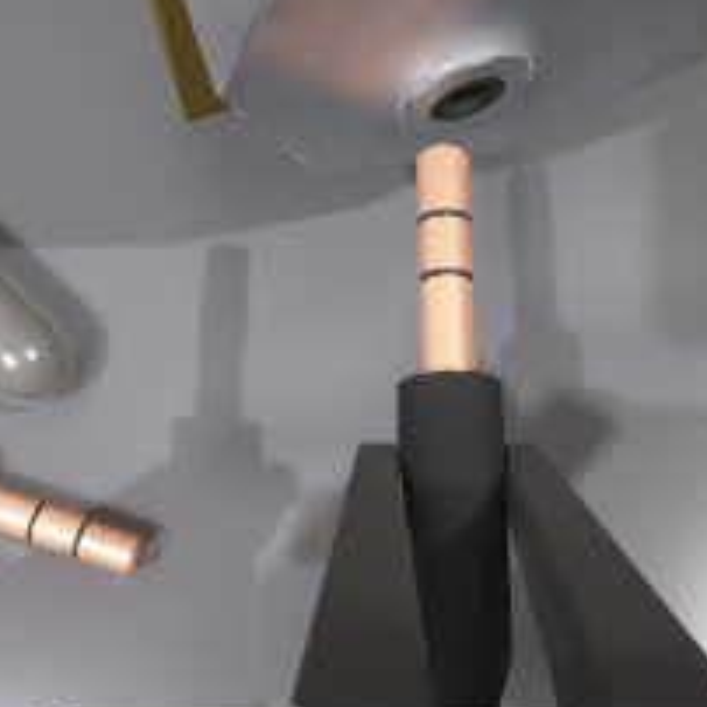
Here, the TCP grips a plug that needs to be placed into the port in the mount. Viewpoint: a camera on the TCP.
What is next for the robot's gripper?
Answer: Tilt the plug's back end 16 degrees right and 9 degrees away from the camera, pivoting on its leading end. Move the plug 5.0 mm right and 3.5 mm towards the camera. Then push it straight in.
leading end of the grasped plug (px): x=442, y=152
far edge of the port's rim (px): x=470, y=110
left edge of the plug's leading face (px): x=424, y=155
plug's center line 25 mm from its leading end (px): x=447, y=344
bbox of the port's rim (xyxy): [439, 83, 495, 115]
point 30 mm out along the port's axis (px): x=552, y=329
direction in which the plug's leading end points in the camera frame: [0.00, -0.97, 0.24]
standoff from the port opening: 3.6 mm
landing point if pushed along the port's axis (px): x=432, y=126
